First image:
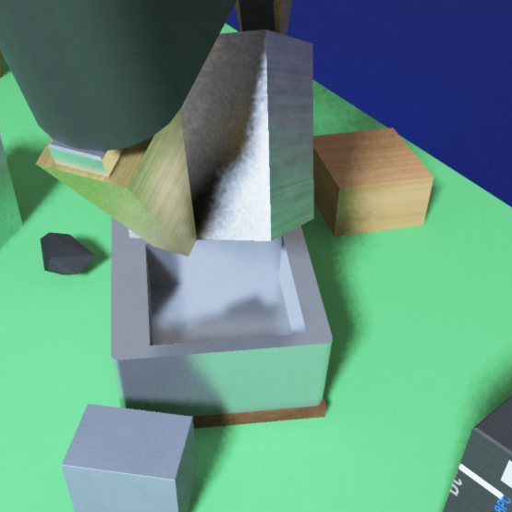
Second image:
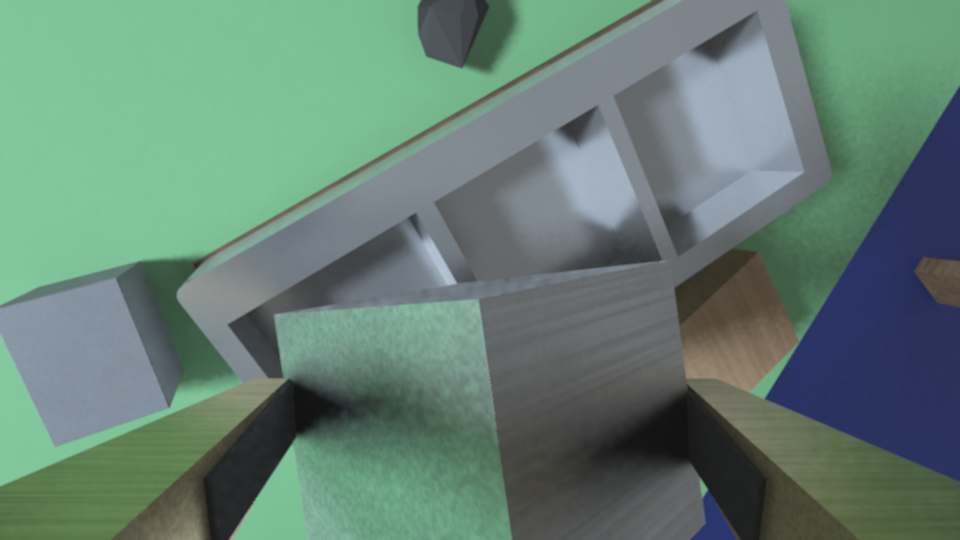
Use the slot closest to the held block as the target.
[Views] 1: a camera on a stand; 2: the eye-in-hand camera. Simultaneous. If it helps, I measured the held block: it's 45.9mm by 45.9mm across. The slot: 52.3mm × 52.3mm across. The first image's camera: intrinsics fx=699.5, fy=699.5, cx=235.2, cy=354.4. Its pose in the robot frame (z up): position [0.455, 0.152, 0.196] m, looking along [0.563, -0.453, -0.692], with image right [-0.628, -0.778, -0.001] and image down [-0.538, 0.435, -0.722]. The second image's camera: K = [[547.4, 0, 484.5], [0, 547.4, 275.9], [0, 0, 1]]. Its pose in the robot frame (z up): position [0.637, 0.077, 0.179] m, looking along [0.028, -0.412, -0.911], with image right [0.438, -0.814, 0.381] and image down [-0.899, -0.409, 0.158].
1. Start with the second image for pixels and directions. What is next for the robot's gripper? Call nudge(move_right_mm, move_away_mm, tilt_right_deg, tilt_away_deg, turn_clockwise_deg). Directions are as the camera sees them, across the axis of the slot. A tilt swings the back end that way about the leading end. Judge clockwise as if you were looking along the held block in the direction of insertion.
nudge(1.5, -2.1, -29, 5, -27)
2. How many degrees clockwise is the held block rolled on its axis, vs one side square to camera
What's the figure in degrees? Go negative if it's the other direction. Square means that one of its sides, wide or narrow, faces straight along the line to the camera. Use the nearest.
-22
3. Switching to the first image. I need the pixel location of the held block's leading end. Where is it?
(226, 227)
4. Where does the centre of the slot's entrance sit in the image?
(221, 285)
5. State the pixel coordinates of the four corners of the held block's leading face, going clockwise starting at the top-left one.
(129, 237), (191, 217), (313, 218), (270, 240)
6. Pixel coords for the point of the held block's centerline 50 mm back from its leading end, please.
(219, 61)
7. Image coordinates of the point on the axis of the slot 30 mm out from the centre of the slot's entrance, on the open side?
(220, 217)
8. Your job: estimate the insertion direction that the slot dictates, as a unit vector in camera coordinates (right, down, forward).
[-0.01, 0.66, 0.75]
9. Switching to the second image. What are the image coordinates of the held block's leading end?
(394, 402)
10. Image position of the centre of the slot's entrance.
(380, 350)
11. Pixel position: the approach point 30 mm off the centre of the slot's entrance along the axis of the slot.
(399, 396)
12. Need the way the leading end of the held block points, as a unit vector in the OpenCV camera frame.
[-0.69, 0.08, 0.72]
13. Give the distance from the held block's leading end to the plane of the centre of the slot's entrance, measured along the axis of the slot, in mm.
27.2 mm
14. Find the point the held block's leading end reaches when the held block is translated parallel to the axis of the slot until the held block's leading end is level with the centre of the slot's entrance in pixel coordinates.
(377, 359)
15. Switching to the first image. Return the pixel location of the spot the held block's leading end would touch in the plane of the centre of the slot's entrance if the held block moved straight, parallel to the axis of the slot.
(226, 289)
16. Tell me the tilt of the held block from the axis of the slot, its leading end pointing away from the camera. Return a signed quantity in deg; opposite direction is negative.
-30
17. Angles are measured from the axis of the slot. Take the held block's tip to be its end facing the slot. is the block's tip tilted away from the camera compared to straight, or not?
no
